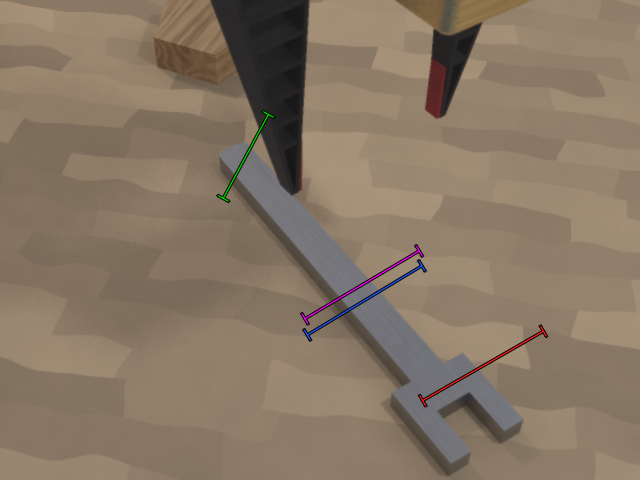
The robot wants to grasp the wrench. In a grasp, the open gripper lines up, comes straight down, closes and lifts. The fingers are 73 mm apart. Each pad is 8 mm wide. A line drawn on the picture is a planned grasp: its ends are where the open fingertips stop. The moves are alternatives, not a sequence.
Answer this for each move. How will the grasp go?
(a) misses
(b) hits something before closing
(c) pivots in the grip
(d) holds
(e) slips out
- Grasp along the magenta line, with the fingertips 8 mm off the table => d
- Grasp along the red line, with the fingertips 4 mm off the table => b
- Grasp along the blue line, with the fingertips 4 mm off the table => d
